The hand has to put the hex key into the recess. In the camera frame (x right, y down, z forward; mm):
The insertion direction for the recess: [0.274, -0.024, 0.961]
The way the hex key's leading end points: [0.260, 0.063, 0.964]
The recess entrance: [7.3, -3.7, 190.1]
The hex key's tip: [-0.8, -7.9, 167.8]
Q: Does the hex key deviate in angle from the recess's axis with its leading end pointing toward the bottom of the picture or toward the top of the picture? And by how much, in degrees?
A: down, 5 degrees
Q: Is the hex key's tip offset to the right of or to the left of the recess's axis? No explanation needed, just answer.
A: left
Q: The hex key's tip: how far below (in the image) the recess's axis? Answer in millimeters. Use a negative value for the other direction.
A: -5
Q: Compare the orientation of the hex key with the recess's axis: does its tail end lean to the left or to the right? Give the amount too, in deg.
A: right, 1 degree
